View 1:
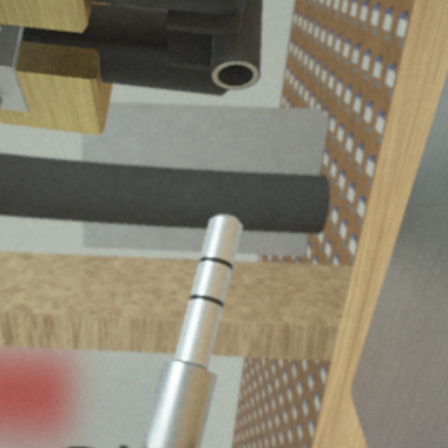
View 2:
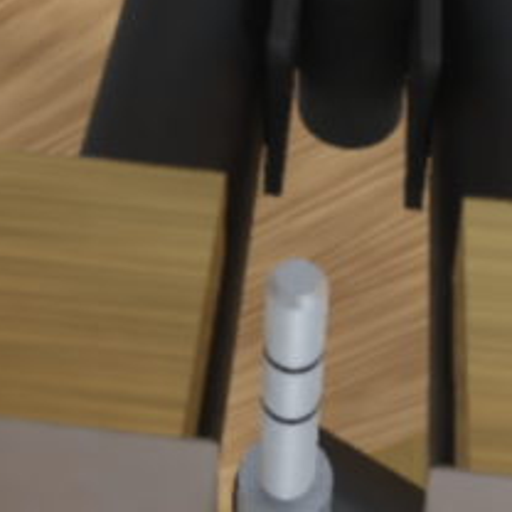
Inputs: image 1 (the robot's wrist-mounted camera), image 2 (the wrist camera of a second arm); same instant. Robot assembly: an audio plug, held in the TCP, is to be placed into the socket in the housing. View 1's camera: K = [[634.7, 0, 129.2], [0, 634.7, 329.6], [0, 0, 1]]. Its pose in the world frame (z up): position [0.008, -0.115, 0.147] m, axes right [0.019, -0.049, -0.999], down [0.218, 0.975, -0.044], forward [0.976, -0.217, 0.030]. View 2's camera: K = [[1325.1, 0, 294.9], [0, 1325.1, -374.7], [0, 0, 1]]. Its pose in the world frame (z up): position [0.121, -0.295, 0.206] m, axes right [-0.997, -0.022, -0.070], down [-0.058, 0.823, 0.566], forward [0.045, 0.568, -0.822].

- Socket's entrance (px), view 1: (235,75)
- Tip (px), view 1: (227,219)
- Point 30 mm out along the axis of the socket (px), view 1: (229,219)
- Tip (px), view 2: (298,277)
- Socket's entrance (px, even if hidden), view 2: (349,103)
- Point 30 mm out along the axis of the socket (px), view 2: (336,290)
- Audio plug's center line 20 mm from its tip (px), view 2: (289,413)
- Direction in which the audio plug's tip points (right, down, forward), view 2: [0.05, -0.92, -0.38]
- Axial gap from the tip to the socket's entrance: 28.4 mm
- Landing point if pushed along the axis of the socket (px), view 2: (305,99)
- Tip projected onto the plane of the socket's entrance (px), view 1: (232,87)
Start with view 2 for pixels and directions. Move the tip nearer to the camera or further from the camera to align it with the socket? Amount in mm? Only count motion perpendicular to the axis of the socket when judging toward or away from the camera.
0.1 mm nearer
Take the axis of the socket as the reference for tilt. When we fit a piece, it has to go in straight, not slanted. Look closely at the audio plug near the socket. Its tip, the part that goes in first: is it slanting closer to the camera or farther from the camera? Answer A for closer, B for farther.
B
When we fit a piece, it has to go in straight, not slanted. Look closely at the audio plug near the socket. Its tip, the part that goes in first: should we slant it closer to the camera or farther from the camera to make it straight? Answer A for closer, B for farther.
A
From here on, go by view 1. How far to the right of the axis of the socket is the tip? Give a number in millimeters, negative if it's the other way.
-0.4
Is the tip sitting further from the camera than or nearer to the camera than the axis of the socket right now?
Further
